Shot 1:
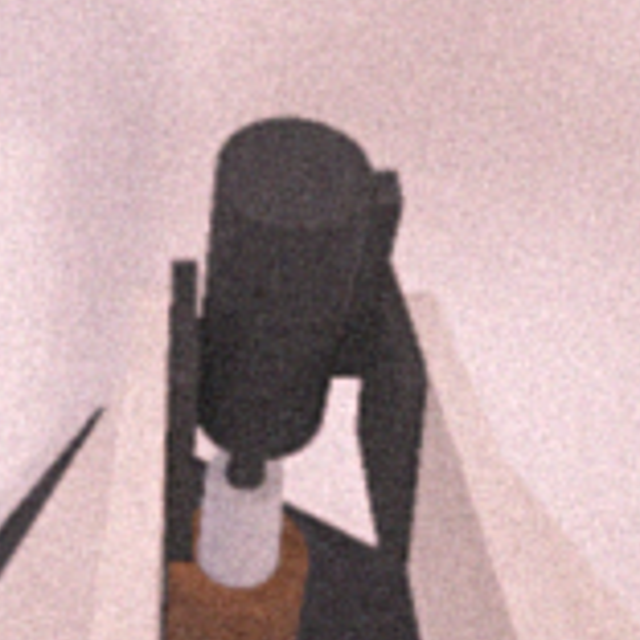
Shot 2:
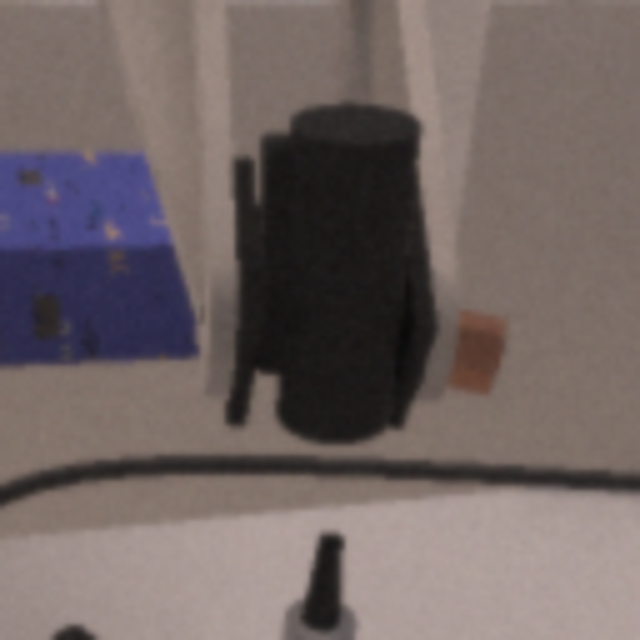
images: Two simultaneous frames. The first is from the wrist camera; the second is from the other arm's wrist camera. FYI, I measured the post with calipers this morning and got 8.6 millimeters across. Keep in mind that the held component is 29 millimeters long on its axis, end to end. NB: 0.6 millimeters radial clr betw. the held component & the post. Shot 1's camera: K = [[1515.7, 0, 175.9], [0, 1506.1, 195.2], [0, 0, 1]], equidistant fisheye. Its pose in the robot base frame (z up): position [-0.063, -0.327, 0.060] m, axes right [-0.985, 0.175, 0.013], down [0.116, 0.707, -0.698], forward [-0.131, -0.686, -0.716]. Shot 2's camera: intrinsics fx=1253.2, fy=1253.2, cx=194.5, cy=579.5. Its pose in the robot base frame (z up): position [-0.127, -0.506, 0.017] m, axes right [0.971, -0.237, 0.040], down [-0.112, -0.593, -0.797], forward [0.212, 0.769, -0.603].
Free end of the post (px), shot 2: (331, 538)
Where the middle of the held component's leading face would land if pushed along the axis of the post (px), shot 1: (252, 472)

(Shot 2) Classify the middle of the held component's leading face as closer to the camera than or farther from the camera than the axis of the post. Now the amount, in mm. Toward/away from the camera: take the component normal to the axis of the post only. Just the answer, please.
7 mm farther

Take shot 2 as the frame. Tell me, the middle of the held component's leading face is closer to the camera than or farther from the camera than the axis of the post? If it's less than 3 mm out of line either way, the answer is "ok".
Farther
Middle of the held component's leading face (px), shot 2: (332, 417)
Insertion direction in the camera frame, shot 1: [-0.01, 0.70, 0.72]

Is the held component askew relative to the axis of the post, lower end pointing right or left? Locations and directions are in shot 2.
Right

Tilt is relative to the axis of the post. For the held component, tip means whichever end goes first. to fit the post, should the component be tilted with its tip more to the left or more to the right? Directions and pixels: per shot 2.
left
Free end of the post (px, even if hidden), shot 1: (250, 412)
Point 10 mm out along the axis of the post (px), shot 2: (342, 454)
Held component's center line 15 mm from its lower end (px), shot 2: (343, 278)
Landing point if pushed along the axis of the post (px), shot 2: (322, 501)
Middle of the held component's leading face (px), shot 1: (258, 408)
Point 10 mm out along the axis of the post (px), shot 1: (256, 347)

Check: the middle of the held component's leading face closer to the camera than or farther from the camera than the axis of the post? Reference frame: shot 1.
Closer

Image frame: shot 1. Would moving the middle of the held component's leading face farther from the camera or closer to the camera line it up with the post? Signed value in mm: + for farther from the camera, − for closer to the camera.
+7
